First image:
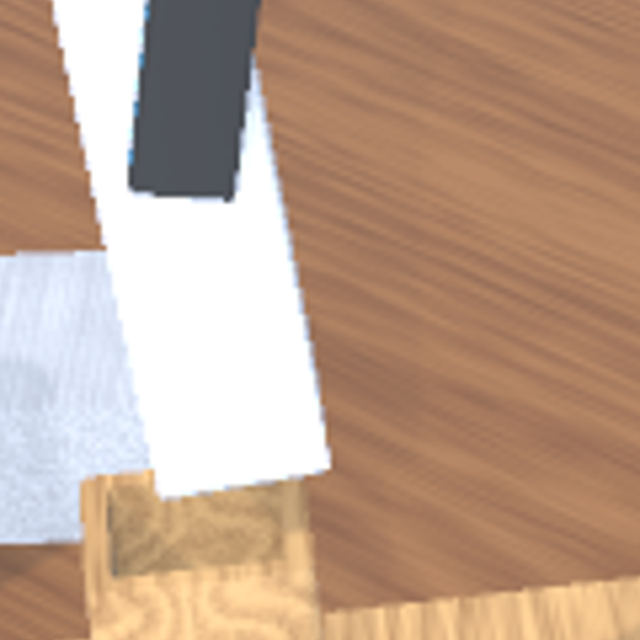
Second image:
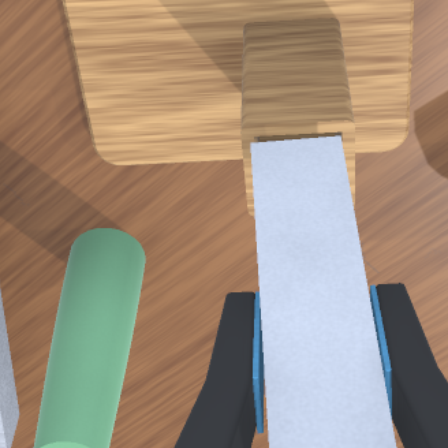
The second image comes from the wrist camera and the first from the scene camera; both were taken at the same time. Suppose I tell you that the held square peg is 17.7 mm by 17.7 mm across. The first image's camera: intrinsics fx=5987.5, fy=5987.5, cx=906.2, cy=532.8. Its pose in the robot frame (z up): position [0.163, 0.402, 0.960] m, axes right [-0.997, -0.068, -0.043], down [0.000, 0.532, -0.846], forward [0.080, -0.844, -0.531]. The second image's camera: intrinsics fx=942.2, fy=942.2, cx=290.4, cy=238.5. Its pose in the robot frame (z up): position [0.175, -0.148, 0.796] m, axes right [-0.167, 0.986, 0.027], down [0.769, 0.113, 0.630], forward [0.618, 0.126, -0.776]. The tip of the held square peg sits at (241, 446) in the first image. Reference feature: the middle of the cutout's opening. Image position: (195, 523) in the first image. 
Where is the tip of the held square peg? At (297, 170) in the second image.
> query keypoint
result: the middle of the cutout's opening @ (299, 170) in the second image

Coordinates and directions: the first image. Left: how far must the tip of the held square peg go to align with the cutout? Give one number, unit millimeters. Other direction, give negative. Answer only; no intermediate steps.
5.7
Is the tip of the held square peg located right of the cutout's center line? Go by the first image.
Yes
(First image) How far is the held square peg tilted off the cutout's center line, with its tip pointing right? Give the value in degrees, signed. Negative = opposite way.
4
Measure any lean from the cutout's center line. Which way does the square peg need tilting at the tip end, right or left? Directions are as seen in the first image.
Left
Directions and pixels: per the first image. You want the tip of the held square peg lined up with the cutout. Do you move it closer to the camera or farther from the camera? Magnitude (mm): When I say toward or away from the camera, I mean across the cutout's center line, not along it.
0.5 mm closer
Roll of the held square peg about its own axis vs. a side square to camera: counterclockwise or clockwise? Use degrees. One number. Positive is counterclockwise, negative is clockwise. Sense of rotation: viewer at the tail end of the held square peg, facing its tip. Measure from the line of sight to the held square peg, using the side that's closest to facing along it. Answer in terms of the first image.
-3
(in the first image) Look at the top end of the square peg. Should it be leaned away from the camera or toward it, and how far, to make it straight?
Away from the camera, 2 degrees
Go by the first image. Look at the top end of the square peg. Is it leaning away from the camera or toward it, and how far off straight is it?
Toward the camera, 2 degrees
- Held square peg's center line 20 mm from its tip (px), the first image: (208, 285)
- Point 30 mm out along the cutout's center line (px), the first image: (164, 274)
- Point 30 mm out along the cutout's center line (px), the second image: (305, 261)
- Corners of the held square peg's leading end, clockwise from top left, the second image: (256, 143), (334, 137), (335, 196), (262, 202)
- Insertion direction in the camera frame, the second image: [-0.03, -0.63, 0.78]
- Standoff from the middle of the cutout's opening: 8.3 mm
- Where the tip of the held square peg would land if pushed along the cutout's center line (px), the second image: (295, 147)
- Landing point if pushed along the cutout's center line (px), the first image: (249, 514)
